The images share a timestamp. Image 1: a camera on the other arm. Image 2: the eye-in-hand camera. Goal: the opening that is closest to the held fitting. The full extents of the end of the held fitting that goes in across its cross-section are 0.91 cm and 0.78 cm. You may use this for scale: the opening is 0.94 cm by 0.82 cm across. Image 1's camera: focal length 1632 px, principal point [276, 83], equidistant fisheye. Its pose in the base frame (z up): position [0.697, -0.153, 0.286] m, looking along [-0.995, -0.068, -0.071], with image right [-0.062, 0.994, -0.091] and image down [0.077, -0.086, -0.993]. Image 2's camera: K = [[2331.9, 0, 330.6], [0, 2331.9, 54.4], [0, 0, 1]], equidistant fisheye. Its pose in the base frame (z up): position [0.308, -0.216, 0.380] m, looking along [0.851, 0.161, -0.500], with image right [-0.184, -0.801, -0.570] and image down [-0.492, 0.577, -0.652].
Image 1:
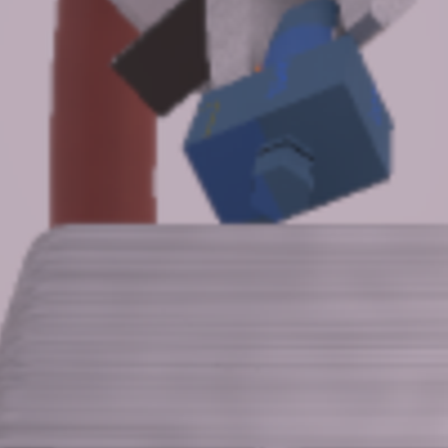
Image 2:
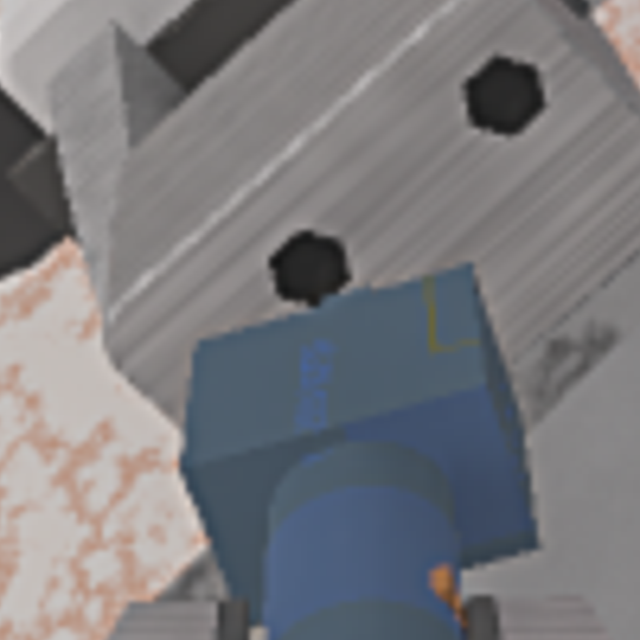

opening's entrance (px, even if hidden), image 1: [333, 309]
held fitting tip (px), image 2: [359, 325]
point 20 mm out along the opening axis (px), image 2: [319, 344]
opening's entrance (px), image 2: [310, 269]
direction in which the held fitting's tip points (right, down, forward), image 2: [0.01, -0.34, 0.94]
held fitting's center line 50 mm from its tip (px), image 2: [362, 624]
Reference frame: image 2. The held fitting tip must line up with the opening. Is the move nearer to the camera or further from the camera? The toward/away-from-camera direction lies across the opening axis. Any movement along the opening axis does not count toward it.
further
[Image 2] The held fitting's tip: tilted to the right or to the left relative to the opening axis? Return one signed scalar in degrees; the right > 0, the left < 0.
+4
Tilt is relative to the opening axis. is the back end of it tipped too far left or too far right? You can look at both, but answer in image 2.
left
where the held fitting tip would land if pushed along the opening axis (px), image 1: [279, 293]
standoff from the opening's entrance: 29.6 mm
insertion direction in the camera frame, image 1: [0.00, 0.33, -0.94]
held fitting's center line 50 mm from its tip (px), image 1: [304, 73]
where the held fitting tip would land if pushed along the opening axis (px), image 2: [340, 215]
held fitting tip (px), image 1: [279, 194]
